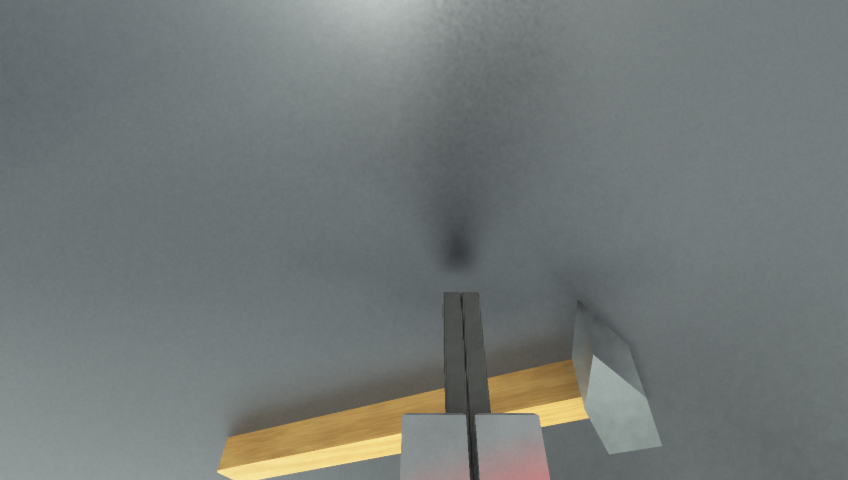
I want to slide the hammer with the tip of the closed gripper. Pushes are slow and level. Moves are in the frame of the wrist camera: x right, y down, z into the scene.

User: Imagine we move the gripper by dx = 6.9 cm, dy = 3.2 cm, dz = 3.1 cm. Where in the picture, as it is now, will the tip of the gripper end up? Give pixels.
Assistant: (631, 371)

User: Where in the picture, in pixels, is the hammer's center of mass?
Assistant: (580, 397)

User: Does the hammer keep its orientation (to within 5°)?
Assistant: No.

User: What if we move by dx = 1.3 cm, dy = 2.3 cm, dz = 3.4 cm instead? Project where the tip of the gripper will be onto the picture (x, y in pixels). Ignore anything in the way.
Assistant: (486, 347)

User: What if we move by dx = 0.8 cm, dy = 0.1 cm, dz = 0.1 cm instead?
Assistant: (483, 303)

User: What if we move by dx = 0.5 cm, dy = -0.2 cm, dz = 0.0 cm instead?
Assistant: (475, 295)

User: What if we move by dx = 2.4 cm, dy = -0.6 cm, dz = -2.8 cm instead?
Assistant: (561, 290)
